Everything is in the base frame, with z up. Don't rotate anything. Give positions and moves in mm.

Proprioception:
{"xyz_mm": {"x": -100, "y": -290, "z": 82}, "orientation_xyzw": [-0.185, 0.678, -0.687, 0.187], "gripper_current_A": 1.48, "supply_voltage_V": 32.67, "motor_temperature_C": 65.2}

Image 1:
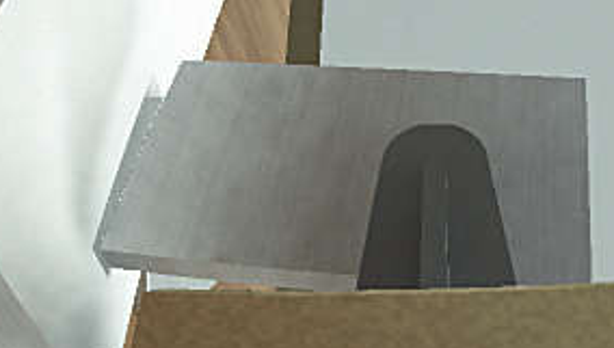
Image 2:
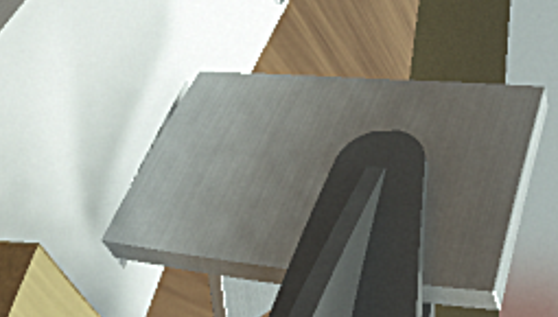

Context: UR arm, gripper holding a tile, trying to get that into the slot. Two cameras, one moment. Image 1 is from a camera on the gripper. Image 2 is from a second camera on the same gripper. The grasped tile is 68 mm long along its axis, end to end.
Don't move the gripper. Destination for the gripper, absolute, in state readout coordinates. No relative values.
{"x": -100, "y": -290, "z": 82}
